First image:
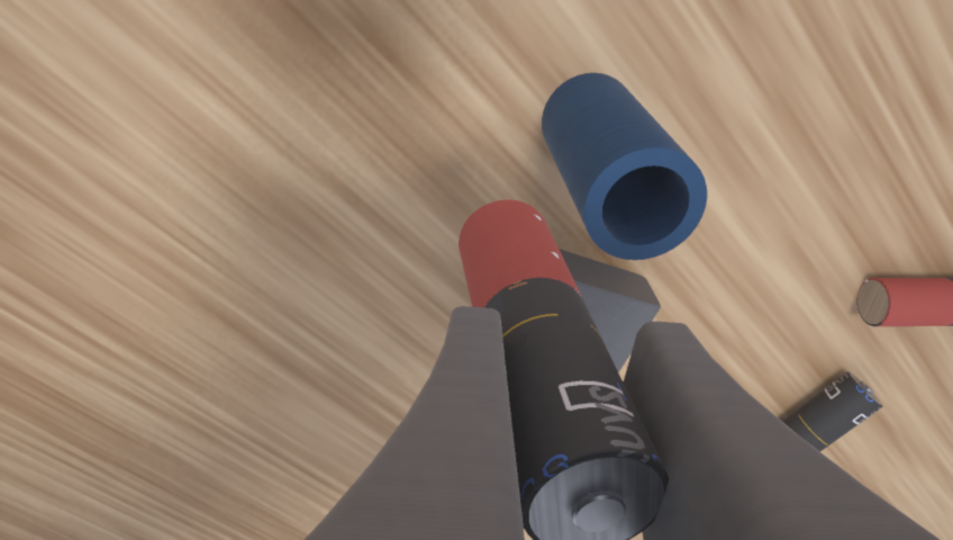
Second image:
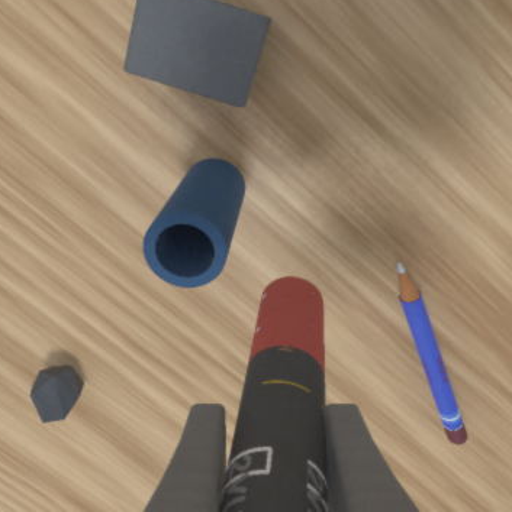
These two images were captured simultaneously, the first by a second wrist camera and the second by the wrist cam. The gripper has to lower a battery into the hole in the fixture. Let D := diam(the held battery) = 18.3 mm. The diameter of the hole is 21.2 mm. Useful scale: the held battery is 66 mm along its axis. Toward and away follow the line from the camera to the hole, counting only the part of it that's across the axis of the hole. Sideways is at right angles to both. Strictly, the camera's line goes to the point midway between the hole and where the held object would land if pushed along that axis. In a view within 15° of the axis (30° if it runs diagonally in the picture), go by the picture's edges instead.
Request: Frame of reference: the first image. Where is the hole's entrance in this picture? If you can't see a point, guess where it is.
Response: [645, 206]
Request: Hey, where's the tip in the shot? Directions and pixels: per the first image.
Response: [503, 240]
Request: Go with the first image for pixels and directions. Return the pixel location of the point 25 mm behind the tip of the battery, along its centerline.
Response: [528, 311]
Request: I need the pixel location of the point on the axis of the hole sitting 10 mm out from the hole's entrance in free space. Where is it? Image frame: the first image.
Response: [659, 226]
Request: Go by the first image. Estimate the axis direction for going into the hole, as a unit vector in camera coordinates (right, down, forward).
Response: [-0.08, -0.53, 0.84]
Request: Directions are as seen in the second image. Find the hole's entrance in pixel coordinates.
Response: [184, 251]
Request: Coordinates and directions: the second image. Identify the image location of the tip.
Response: [292, 302]
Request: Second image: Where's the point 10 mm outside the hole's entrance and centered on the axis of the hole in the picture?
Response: [177, 266]
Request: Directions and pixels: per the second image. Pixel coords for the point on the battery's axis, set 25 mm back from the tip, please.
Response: [286, 366]
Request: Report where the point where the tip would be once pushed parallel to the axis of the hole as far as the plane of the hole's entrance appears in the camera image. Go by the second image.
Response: [292, 261]
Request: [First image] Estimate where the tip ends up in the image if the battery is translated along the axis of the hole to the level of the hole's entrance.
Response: [491, 190]
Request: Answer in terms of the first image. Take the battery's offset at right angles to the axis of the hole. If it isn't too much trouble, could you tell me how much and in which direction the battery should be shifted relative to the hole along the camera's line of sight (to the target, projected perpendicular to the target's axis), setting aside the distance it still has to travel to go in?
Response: 21.5 mm away from the camera
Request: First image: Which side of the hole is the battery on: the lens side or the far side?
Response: the lens side
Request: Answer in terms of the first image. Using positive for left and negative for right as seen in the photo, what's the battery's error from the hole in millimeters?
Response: +30.8 mm
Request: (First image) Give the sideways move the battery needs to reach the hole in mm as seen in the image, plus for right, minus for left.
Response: +30.8 mm
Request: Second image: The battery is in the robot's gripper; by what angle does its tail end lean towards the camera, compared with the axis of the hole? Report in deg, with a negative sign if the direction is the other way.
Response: -1
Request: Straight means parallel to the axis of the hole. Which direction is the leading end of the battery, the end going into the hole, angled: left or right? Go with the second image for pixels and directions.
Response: right
